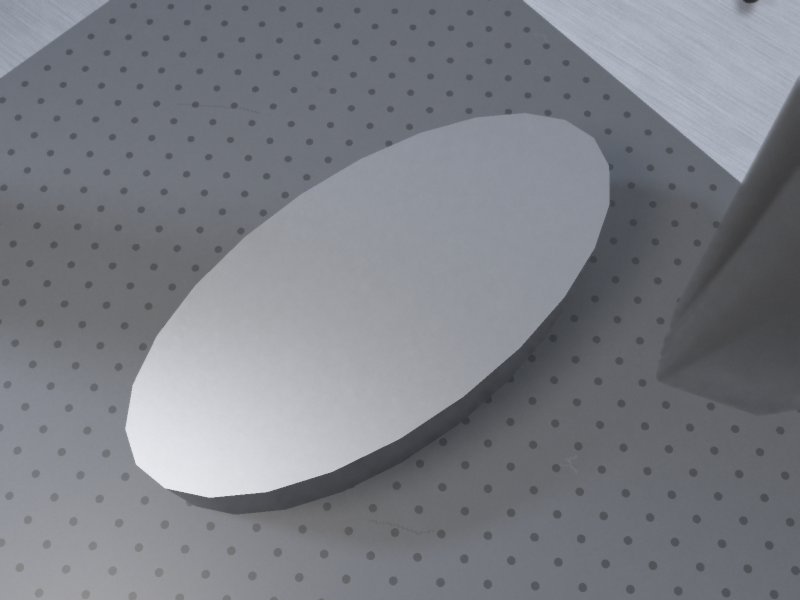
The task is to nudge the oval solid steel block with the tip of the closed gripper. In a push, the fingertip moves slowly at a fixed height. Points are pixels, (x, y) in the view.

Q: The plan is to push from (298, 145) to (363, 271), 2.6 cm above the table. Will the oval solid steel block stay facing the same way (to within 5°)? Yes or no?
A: Yes
